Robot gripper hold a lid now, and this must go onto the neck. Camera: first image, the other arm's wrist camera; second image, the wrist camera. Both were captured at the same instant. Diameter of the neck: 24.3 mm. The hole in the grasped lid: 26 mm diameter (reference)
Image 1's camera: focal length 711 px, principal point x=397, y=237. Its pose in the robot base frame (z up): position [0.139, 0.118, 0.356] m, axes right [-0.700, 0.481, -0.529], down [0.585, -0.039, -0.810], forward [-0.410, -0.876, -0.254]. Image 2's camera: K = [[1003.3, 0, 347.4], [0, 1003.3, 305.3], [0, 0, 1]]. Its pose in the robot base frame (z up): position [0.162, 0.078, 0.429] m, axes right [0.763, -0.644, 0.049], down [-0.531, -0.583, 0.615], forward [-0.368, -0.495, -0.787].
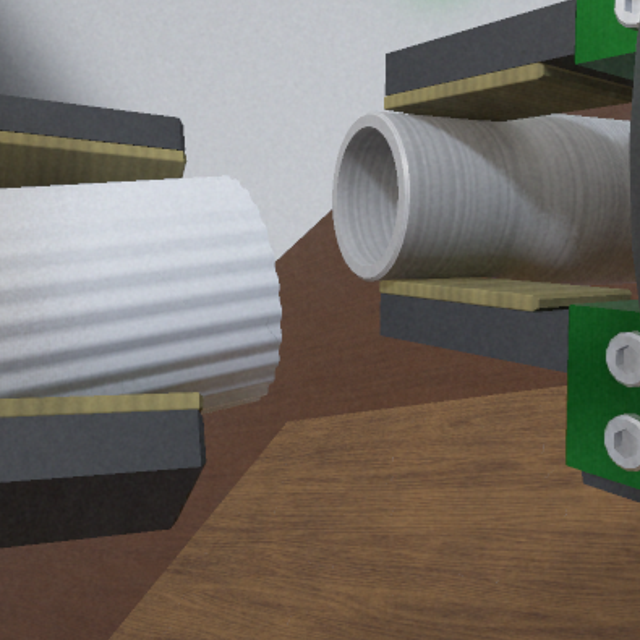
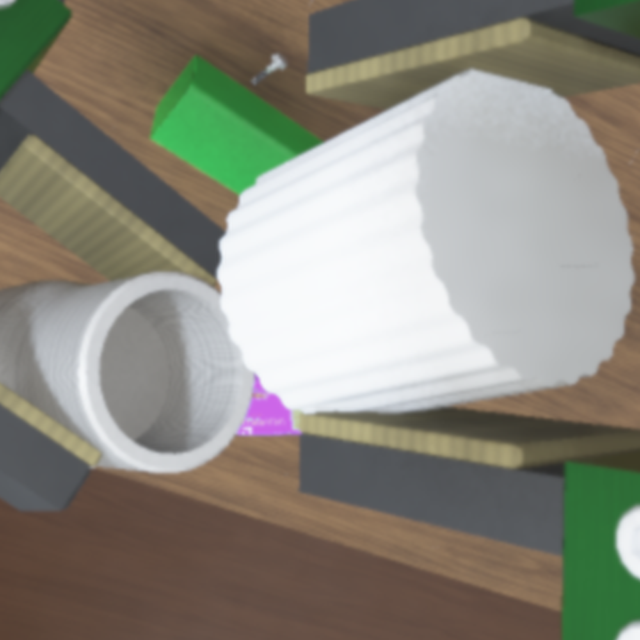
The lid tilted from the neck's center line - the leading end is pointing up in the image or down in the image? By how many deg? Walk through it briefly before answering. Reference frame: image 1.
Leading end at x=234, y=288
20 mm back along its center line: x=73, y=312
If it were straight, that would be at x=70, y=295
The difference has a component of 16.2 px down in the image
At about 8.36 px/mm, that's 16.2 / 8.36 = 1.9 mm
Its rear end leans asin(1.9 / 20) = 5° that way, so its leading end points up in the image
Final answer: Up, 5°
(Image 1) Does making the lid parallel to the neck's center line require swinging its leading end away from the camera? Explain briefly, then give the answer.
If it were straight, the lid would be seen about 74° from end-on
It's seen about 70° from end-on
Its rear end leans 74 - 70 = 4° toward the camera, so its leading end points away from the camera
Final answer: No
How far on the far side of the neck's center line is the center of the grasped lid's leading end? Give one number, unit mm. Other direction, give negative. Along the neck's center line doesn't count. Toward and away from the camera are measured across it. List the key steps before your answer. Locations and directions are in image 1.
Image 1: leading end at x=234, y=288, neck at x=364, y=196
Image 2: leading end at x=331, y=290, neck at x=174, y=371
Let g be the gap along the axis, d the offset away from image 1's camera, and s the offset downward in image 1
s ≈ 12.6 mm
In image 1 it looks 17.2 mm out along the axis: 0.9 g + 0.44 d - 0.03 s = 17.2
In image 2 it looks -8.3 mm across the axis (down is positive): 0.61 d - 0.79 s = -8.3
Solving: g = 18.2 mm, d = 2.7 mm
Final answer: 2.7
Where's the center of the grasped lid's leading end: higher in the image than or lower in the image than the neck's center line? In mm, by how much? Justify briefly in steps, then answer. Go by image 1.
Leading end at x=234, y=288, neck at x=364, y=196
Gap along the axis ≈ 18.2 mm
Pushed straight on, it lands at x=357, y=283
Its miss has a component of 87.2 px down in the image
Scale that way ≈ 6.91 px/mm
Offset = 87.2 / 6.91 = 12.6 mm
Final answer: Lower, 12.6 mm
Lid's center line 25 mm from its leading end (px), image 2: x=495, y=235
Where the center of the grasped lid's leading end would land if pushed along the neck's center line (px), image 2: x=240, y=302
